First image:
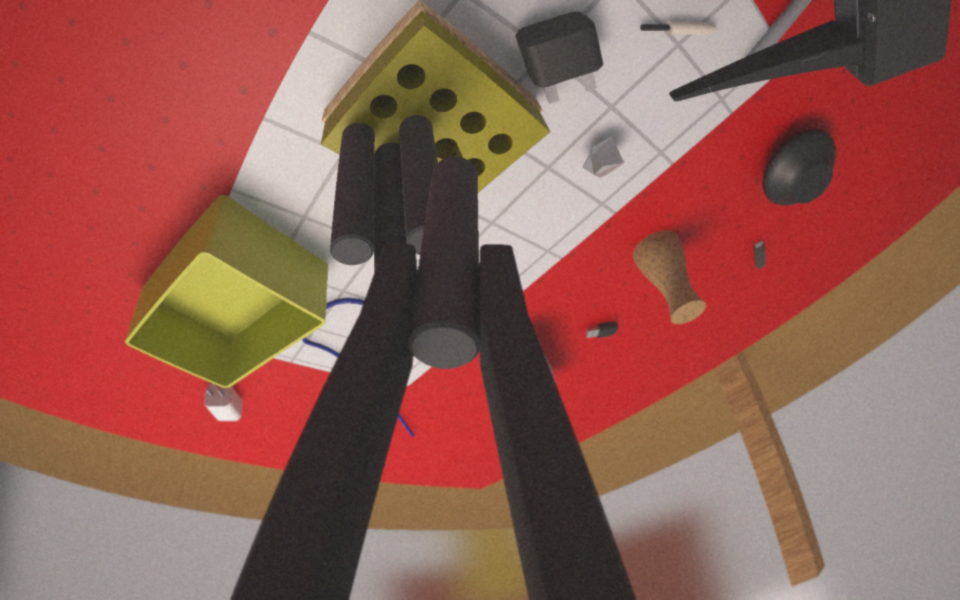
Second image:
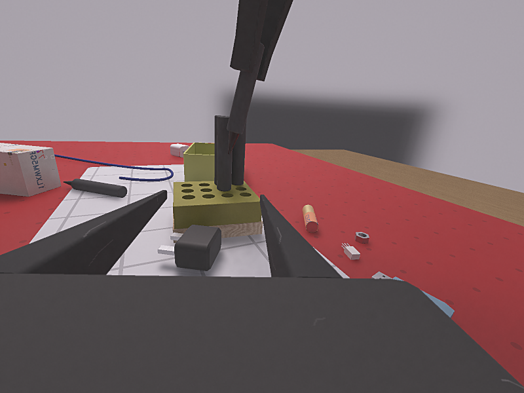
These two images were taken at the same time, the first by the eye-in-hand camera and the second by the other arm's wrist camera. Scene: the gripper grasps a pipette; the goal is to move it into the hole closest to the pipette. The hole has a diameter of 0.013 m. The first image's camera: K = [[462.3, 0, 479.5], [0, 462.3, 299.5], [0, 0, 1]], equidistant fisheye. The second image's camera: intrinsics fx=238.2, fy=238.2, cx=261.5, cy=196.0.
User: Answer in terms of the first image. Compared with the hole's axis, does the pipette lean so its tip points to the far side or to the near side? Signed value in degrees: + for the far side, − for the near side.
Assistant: 10
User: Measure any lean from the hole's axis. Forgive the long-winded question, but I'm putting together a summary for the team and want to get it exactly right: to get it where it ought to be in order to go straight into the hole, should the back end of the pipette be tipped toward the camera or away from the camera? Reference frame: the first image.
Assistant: Away
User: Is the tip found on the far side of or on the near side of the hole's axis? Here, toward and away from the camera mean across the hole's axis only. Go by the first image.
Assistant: Near side
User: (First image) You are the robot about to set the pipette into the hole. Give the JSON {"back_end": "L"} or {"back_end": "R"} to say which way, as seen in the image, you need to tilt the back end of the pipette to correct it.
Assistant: {"back_end": "R"}
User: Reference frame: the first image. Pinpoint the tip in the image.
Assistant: (456, 149)
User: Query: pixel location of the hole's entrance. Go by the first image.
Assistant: (443, 100)
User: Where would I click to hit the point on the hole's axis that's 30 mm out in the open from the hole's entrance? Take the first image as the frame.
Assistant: (450, 133)
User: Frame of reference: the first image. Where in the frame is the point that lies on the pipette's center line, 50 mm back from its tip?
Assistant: (451, 219)
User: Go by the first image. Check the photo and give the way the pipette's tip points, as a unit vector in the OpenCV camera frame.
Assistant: [-0.01, -0.69, 0.72]
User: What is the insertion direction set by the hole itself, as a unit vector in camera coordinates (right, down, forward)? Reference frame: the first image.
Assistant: [-0.16, -0.79, 0.60]
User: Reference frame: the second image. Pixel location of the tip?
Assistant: (229, 154)
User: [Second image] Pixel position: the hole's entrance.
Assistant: (227, 195)
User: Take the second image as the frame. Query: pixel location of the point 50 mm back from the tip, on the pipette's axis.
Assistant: (241, 102)
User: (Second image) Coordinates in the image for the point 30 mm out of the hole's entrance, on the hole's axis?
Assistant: (228, 167)
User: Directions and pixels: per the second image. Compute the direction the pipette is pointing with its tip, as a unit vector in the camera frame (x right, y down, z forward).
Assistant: [-0.27, 0.92, 0.27]
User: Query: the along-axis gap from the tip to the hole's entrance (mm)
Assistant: 44.2 mm
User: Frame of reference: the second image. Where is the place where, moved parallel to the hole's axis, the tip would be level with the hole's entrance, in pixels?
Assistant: (228, 195)
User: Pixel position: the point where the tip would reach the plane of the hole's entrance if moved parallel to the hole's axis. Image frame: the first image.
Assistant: (445, 97)
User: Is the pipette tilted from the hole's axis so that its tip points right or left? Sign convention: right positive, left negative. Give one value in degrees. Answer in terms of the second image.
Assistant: -12
